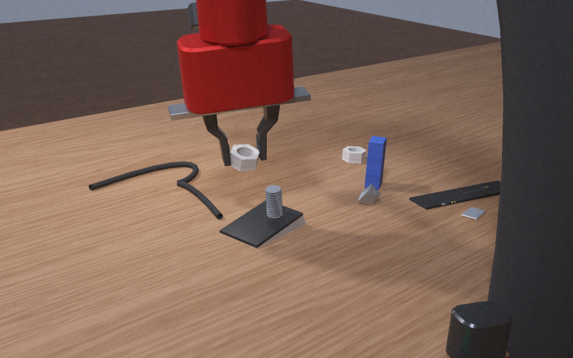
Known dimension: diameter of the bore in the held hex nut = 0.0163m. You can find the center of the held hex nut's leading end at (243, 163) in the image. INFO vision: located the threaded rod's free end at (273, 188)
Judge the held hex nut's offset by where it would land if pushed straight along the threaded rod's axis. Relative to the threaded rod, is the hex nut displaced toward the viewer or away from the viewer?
Away from the viewer
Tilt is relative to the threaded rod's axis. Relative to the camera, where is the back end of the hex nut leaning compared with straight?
Toward the camera
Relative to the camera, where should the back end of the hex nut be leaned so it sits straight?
Away from the camera
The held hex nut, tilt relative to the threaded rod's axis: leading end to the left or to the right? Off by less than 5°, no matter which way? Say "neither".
Left
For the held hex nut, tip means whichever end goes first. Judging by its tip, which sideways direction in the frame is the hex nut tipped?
Left
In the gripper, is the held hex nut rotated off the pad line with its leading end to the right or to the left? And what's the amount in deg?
11° left
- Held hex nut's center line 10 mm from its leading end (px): (244, 154)
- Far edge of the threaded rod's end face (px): (272, 185)
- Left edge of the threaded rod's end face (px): (265, 189)
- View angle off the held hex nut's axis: 58°
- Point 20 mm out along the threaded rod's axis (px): (272, 170)
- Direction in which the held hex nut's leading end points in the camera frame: [-0.17, 0.82, 0.54]
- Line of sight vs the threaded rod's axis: 61°
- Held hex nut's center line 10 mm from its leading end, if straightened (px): (242, 154)
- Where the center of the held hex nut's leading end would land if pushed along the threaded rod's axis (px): (245, 187)
